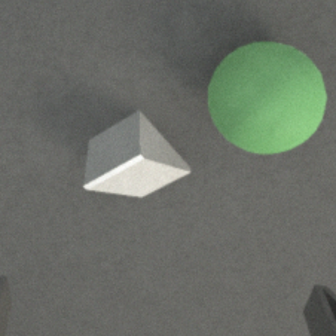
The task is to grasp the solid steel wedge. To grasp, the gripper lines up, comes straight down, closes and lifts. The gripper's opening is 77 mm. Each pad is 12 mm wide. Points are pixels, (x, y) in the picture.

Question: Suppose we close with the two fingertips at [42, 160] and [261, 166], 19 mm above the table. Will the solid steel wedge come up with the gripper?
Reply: No.
